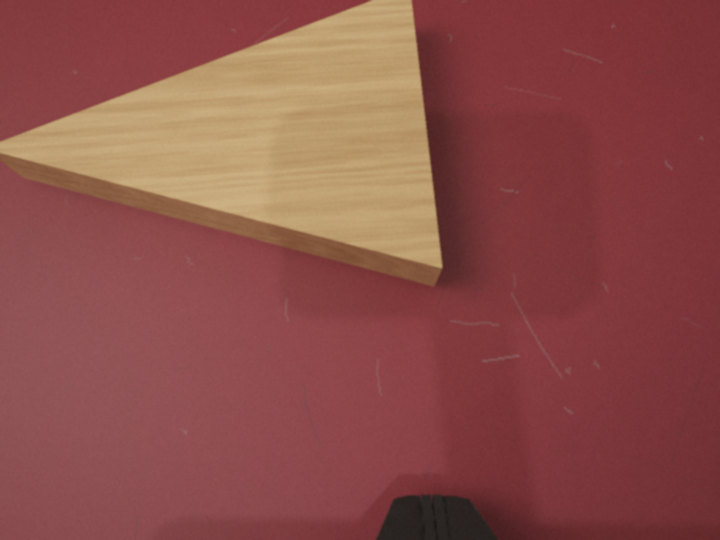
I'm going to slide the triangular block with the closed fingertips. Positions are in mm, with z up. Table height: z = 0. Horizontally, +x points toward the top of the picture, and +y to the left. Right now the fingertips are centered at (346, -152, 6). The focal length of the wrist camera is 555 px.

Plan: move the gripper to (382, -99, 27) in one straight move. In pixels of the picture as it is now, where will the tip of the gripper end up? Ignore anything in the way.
(79, 258)

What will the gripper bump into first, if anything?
Nothing

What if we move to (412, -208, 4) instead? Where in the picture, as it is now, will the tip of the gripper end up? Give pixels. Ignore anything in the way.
(701, 149)
